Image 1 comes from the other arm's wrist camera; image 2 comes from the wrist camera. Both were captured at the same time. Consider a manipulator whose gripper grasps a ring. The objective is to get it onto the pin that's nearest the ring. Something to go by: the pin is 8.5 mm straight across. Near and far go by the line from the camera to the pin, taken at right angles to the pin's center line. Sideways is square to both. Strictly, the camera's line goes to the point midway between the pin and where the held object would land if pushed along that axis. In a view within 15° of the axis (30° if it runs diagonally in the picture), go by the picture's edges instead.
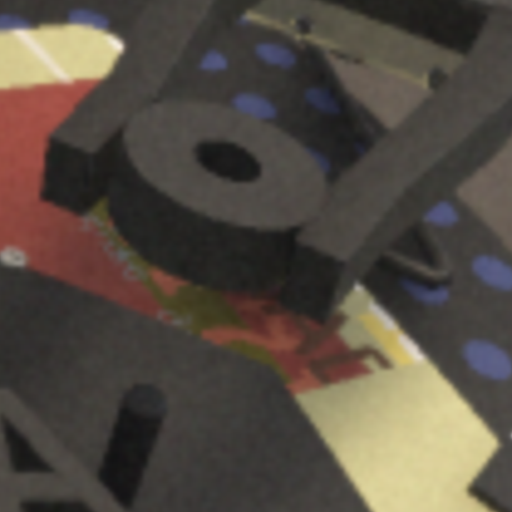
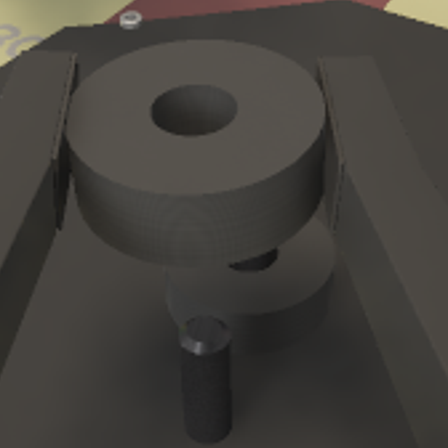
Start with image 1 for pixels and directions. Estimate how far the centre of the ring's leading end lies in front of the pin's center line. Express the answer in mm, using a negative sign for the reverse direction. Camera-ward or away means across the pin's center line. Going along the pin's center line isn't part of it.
-3.3

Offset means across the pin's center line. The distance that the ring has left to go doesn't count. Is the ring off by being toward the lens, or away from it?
Away from the lens, 3.3 mm.

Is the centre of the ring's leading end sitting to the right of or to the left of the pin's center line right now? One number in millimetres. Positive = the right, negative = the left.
0.6

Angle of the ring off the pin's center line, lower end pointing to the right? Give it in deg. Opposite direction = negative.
-2
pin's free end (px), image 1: (147, 394)
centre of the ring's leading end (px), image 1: (205, 224)
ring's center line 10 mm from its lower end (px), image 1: (222, 175)
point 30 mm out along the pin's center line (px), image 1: (189, 265)
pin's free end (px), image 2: (204, 329)
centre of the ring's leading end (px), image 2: (199, 182)
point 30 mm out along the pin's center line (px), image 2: (199, 200)
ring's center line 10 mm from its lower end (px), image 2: (195, 127)
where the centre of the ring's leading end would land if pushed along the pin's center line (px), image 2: (205, 344)
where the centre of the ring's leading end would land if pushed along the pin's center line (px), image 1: (154, 384)
